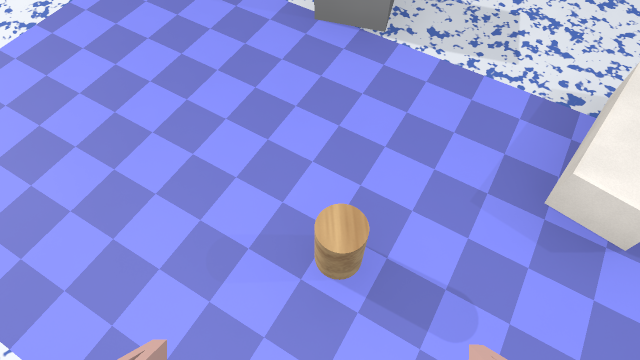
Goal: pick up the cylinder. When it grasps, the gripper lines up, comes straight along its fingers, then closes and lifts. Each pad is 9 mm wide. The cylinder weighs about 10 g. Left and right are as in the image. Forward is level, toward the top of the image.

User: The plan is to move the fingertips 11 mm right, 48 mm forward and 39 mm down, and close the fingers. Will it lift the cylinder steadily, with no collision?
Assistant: No

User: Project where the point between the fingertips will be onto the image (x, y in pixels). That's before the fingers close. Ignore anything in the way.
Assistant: (341, 256)

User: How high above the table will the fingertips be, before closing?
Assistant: 31 mm

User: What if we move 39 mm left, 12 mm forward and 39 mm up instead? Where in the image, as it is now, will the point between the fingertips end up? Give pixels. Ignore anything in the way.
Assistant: (153, 275)

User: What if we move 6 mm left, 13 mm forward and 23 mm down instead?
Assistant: (300, 329)

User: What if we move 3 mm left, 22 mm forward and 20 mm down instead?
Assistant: (309, 303)
